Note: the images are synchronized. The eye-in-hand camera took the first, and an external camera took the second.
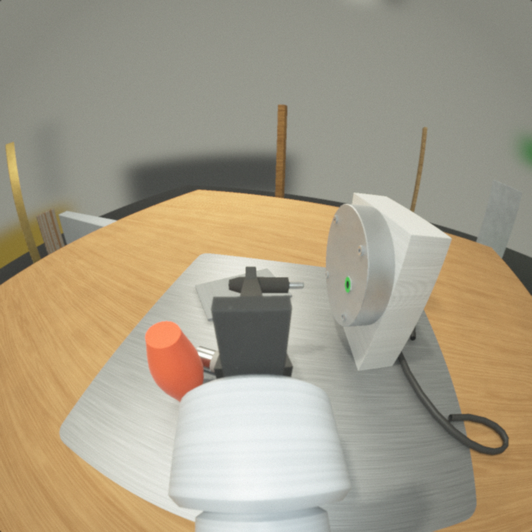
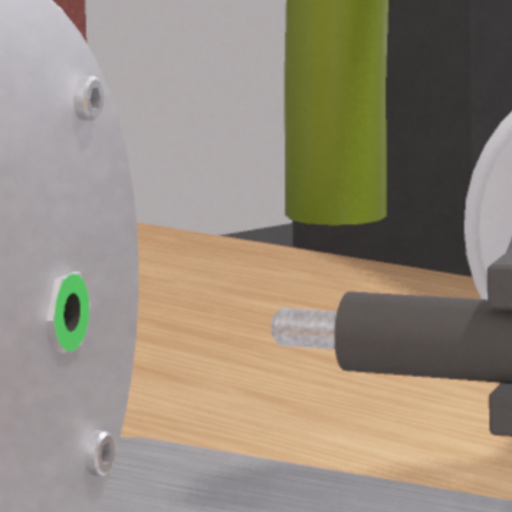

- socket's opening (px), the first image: [347, 284]
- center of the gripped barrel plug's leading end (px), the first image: [303, 285]
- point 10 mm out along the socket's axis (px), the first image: [334, 284]
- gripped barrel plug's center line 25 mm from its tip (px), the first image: [267, 285]
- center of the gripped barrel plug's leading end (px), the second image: [275, 326]
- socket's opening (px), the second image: [72, 312]
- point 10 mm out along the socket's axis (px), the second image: [131, 316]
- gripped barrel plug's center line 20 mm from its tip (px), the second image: [407, 335]
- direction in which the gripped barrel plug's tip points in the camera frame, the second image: [-0.90, -0.02, 0.43]
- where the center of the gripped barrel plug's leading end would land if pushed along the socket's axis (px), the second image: [72, 312]
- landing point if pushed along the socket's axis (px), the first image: [347, 284]
